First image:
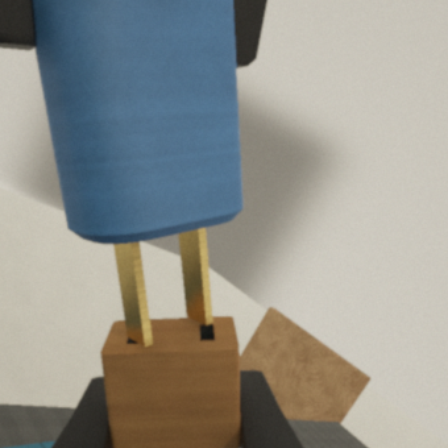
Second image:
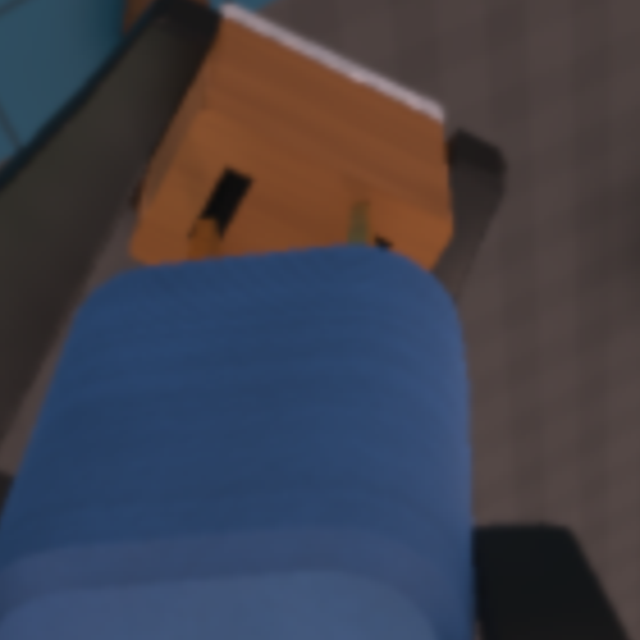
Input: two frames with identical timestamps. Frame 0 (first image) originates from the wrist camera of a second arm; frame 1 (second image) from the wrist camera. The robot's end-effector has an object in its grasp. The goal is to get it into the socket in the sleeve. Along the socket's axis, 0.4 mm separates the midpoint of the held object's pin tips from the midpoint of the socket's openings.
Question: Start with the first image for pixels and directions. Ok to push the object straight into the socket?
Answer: Not yet. Tilt the object's tail end 2° to the right, pivoting on its leading end. Twist it 36° clockwise, as seen from its tail end. Then guide it straight in.
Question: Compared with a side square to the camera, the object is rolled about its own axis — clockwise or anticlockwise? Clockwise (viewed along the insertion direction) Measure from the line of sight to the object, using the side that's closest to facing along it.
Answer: anticlockwise
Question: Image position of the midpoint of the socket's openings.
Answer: [171, 333]
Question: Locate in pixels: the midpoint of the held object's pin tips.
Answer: [170, 331]
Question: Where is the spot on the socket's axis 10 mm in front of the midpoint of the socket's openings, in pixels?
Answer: [167, 279]
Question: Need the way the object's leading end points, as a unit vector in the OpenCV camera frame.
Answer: [0.08, 0.93, 0.36]
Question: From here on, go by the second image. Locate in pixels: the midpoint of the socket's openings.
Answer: [290, 240]
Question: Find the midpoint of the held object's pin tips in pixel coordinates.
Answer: [289, 242]
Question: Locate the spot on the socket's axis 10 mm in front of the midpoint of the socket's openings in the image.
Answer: [285, 302]
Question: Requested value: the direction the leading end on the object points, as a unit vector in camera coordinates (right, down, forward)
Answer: [0.06, -0.52, 0.85]
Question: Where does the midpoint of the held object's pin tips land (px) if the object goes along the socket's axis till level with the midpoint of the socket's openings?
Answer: [289, 240]
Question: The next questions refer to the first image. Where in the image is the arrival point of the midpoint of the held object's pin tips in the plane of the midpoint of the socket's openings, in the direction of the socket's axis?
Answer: [171, 333]
